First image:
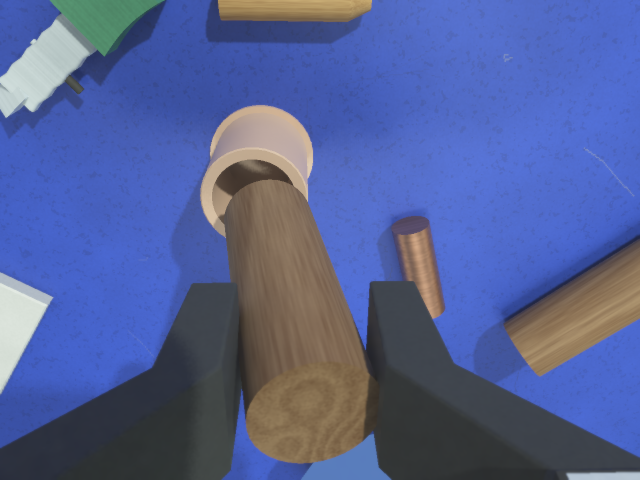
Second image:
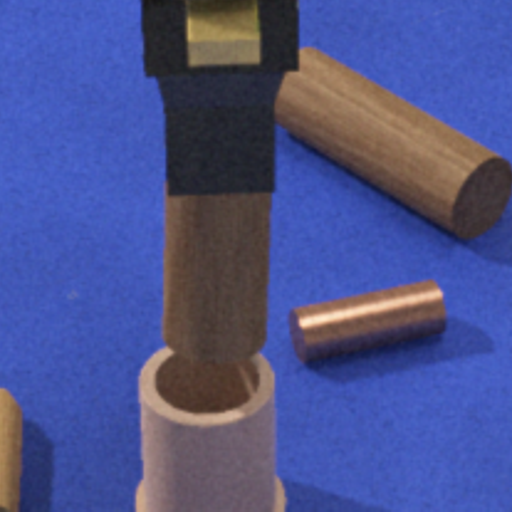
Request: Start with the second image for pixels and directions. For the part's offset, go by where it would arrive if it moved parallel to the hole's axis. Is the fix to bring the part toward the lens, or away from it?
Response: Toward the lens, 4 mm.
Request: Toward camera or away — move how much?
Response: 4 mm toward the camera.
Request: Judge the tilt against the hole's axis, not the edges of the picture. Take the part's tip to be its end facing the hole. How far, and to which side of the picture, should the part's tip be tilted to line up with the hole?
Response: 3° to the right
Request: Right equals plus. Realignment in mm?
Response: -2 mm
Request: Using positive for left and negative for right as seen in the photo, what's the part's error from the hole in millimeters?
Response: -2 mm
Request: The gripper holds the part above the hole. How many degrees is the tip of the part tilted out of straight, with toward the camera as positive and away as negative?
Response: +9°
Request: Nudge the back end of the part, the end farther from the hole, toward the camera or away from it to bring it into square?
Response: Toward the camera
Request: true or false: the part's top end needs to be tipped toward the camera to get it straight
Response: true
